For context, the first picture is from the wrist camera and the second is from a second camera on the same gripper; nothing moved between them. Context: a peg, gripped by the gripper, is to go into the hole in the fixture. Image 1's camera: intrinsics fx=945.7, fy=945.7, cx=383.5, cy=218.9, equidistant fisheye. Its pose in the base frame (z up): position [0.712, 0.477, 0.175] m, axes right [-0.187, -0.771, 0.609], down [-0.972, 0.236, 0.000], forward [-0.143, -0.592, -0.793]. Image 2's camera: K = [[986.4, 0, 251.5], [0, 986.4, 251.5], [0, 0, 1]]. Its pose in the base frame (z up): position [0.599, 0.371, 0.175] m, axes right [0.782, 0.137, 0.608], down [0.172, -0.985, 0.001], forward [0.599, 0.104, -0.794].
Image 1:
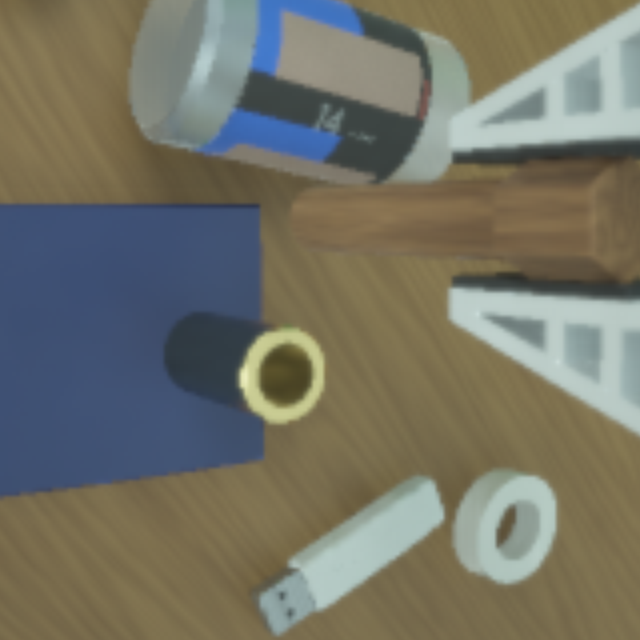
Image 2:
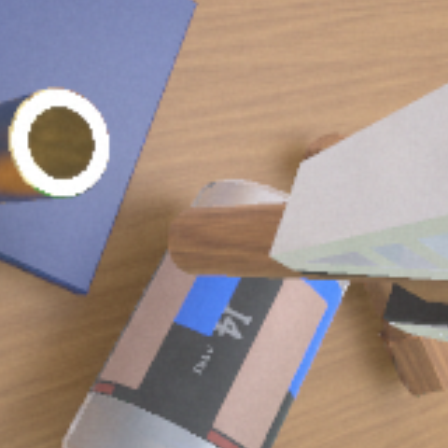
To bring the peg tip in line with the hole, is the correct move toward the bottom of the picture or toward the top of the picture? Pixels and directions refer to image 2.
Up

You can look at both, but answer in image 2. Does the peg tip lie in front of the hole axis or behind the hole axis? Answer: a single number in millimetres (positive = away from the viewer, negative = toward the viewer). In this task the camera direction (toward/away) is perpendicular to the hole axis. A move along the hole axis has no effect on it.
21.3

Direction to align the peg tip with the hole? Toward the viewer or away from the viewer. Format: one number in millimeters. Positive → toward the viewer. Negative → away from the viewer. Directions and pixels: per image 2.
21.3

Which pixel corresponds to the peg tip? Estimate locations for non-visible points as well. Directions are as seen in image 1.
(312, 219)

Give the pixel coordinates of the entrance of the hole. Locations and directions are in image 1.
(286, 375)

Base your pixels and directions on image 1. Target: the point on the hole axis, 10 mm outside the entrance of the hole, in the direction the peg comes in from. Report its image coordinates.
(317, 383)

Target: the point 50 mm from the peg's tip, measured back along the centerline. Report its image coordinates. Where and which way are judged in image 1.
(518, 219)

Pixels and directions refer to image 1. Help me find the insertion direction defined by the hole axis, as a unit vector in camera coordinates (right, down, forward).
[-0.61, 0.00, 0.79]

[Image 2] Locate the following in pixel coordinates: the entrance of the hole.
(62, 143)

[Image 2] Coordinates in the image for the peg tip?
(190, 241)

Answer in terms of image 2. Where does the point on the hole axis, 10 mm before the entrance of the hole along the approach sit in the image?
(92, 137)

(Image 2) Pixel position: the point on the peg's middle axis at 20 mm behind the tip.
(263, 240)

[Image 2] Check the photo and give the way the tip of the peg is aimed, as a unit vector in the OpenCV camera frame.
[-0.61, 0.00, 0.79]

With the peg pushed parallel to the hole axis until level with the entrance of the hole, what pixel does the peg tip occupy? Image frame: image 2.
(186, 241)

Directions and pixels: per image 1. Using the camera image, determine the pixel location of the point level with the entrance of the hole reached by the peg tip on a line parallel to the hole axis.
(308, 219)
